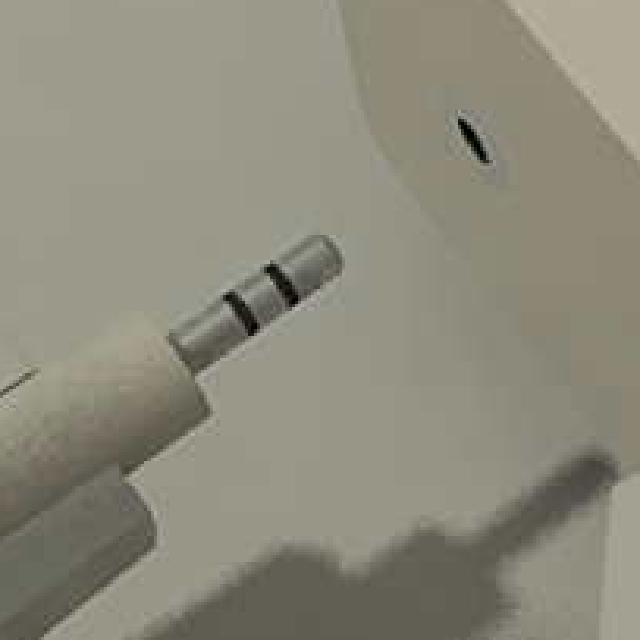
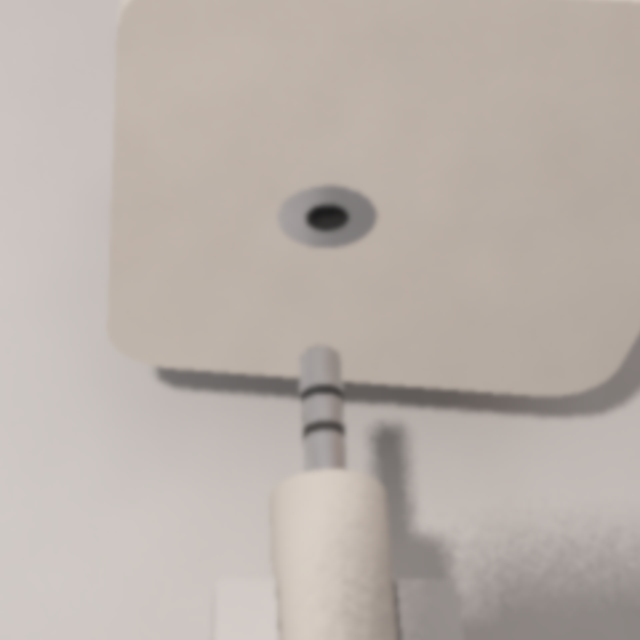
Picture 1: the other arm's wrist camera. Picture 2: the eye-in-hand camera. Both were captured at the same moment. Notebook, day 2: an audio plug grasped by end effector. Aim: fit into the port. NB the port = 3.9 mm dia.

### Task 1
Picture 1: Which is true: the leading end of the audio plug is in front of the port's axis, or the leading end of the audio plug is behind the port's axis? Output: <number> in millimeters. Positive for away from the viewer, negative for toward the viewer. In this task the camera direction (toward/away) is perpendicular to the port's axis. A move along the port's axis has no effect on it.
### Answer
3

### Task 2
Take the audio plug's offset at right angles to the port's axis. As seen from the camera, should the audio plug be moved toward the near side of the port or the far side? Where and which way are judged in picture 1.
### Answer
near

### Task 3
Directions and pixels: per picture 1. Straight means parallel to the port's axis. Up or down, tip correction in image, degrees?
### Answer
Down 3°

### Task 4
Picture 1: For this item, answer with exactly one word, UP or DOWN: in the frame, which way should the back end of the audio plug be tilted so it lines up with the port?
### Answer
UP
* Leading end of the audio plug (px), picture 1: (333, 249)
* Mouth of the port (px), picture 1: (474, 141)
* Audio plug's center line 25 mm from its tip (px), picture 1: (41, 453)
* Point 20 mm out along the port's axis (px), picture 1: (236, 287)
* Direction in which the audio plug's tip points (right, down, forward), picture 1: [0.77, -0.57, 0.27]
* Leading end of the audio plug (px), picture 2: (319, 353)
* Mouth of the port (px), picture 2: (327, 217)
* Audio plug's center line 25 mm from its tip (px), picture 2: (334, 622)
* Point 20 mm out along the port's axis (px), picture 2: (324, 412)
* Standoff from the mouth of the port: 12 mm
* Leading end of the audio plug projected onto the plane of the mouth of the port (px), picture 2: (321, 237)
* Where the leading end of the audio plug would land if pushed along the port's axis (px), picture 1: (476, 160)

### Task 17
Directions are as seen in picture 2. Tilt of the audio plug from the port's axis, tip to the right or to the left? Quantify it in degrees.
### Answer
Left, 3 degrees

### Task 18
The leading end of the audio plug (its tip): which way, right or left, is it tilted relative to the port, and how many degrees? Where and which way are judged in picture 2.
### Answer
Left, 3°
